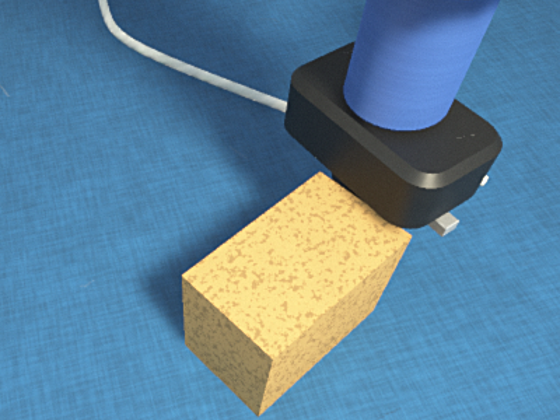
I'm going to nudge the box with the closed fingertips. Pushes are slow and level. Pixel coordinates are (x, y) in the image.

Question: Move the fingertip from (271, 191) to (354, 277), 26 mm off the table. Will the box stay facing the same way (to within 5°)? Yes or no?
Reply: No
